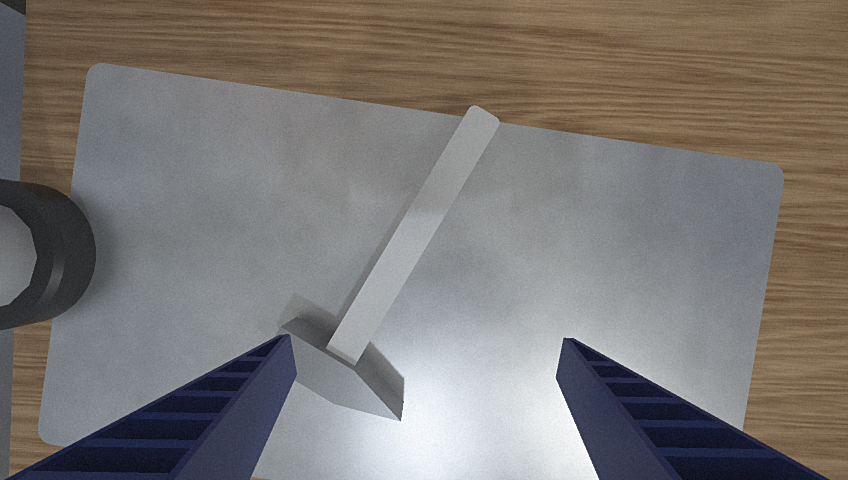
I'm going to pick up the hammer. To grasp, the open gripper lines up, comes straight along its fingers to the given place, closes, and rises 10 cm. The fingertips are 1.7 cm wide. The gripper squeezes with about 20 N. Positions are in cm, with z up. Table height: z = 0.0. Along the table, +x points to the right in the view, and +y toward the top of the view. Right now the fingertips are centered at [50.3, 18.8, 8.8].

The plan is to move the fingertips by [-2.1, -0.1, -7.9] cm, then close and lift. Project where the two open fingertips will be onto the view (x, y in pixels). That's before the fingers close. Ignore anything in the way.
[315, 306] and [468, 308]

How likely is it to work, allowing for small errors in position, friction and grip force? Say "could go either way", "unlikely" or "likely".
unlikely

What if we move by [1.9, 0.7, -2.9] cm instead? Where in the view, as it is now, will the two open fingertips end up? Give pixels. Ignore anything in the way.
[364, 315] and [575, 317]

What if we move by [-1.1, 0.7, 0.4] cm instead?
[255, 339] and [531, 343]

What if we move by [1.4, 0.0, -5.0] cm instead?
[363, 317] and [545, 320]

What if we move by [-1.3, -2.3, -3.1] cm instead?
[294, 380] and [500, 383]
